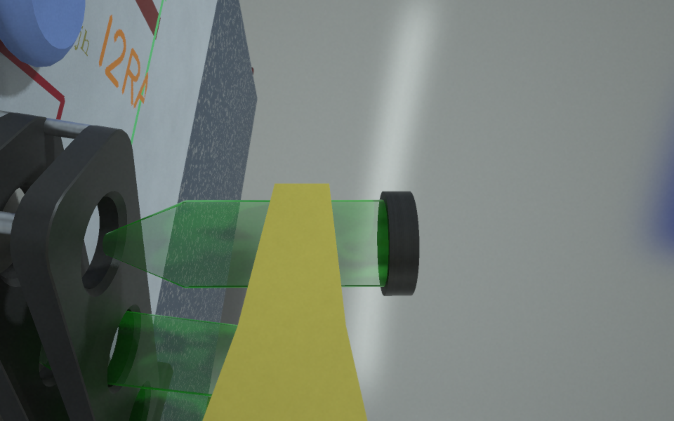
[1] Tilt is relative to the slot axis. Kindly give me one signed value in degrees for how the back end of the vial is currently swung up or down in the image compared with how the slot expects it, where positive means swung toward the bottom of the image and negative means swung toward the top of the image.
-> -8°
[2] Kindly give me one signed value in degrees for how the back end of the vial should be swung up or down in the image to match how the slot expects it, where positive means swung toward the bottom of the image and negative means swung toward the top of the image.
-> +8°
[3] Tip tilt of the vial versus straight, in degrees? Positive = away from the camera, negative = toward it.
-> +5°
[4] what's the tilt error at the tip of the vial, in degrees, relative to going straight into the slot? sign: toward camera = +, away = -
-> -5°
